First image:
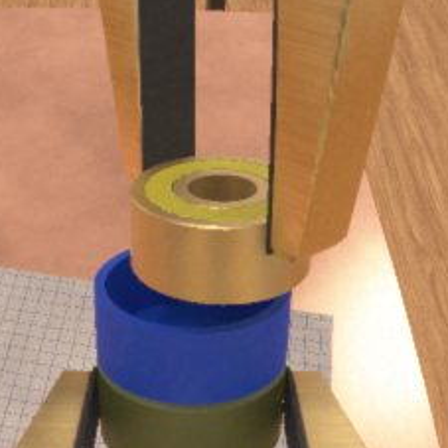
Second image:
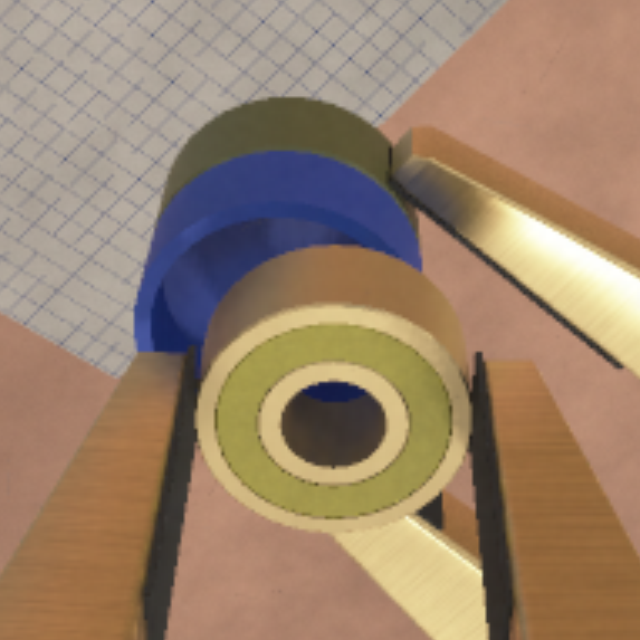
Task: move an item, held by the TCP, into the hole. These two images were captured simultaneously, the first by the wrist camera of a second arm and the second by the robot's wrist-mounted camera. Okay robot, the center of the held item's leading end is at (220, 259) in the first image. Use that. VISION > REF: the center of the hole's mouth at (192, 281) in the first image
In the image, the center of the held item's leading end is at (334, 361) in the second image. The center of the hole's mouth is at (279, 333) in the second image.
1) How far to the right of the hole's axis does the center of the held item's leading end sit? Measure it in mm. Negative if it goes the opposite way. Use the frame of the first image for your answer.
5
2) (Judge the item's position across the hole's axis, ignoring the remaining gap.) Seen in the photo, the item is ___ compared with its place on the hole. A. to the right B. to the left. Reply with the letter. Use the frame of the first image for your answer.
A
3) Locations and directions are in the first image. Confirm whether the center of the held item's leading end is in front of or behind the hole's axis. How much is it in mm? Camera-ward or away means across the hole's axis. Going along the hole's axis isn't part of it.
In front, 5 mm
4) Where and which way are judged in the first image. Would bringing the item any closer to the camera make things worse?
Yes
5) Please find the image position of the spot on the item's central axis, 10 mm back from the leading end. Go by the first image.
(222, 204)
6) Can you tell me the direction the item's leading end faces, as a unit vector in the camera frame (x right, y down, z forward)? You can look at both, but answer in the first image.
[0.02, 0.91, 0.41]
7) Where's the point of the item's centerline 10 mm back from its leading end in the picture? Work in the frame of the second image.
(333, 409)
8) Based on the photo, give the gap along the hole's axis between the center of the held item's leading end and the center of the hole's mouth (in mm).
7 mm
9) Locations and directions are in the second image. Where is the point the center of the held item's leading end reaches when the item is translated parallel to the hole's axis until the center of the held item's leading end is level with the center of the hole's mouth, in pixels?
(335, 330)
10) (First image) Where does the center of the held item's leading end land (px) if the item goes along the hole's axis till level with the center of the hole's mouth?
(219, 295)
